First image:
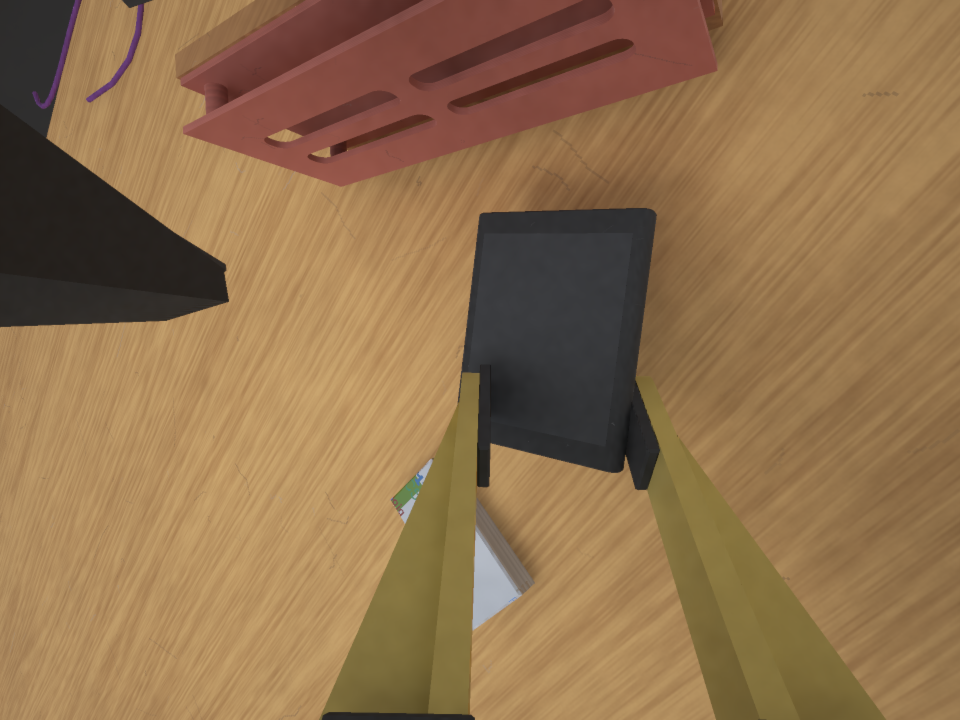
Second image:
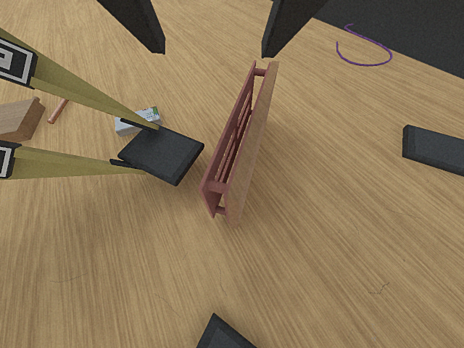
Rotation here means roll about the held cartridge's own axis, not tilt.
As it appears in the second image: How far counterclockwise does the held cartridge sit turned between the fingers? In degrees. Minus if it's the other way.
-31

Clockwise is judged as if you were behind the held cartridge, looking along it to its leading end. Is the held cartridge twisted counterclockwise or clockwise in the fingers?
Counterclockwise

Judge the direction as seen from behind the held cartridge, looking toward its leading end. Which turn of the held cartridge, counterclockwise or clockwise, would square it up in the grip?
Clockwise

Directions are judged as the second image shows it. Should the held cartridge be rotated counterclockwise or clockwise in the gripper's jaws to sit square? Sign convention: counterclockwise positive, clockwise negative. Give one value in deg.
31
